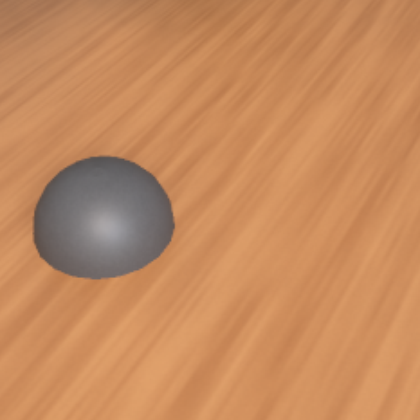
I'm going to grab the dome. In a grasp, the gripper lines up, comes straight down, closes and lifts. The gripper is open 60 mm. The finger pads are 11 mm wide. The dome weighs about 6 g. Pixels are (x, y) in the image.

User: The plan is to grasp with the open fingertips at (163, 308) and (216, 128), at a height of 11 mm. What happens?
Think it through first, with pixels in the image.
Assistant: Way in: clear.
Between the pads: nothing. They close 4 mm to the side of it.
Answer: The fingers miss it, and close on air.
